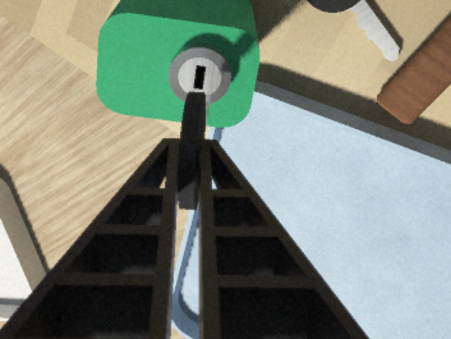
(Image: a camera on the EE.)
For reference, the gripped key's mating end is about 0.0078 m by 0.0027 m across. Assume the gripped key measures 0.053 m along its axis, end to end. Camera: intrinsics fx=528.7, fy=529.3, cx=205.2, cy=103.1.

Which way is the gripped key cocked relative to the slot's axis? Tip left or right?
right

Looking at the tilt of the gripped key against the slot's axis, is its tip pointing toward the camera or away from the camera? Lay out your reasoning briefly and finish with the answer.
If it were straight, the gripped key would be seen about 25° from end-on
It's seen about 18° from end-on
Its back end leans 25 - 18 = 7° toward the camera, so its tip points away from the camera
Answer: away

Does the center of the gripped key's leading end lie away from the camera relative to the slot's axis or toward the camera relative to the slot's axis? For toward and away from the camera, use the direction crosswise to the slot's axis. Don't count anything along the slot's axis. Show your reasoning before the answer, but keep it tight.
Tip at (206, 99), slot at (199, 77)
Gap along the axis ≈ 8.4 mm
Pushed straight in, it lands at (206, 89)
Its miss has a component of 10.9 px away from the camera
Scale that way ≈ 2.85 px/mm
Offset = 10.9 / 2.85 = 3.8 mm
Answer: away
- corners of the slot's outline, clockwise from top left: (196, 64), (206, 66), (202, 89), (193, 88)
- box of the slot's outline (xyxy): [193, 64, 206, 89]
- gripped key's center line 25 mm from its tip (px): (198, 128)
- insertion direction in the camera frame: [0.03, -0.43, 0.90]
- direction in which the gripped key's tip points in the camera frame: [0.08, -0.31, 0.95]
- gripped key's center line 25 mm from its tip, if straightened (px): (202, 139)
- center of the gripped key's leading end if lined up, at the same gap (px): (198, 87)
